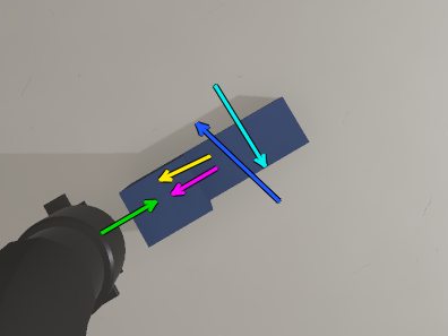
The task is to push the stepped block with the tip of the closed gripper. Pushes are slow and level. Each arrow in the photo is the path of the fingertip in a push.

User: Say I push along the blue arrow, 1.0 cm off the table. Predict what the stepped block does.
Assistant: It slides, and turns counterclockwise by about 50° (seen from above).
